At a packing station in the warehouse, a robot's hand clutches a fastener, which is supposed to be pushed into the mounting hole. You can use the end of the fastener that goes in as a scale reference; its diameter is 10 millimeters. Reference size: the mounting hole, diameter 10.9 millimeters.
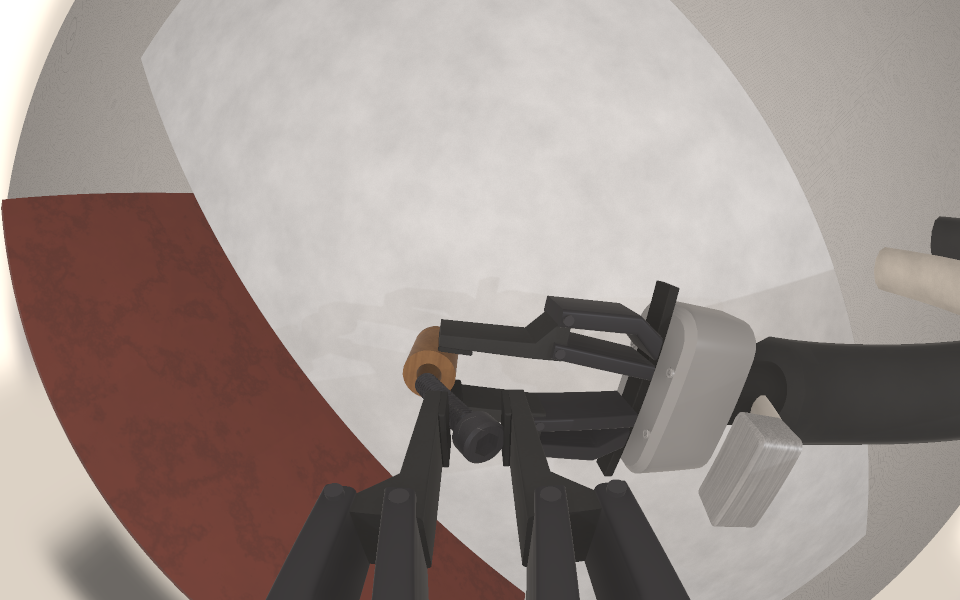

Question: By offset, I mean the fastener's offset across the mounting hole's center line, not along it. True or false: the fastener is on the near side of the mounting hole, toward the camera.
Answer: False

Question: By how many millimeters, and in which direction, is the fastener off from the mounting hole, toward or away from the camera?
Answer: 1.5 mm away from the camera

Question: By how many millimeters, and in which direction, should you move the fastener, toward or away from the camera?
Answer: 1.5 mm toward the camera

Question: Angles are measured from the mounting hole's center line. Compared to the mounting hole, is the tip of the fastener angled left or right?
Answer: Left.

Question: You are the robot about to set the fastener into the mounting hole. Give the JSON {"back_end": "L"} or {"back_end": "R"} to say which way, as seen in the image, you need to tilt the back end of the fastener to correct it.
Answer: {"back_end": "L"}
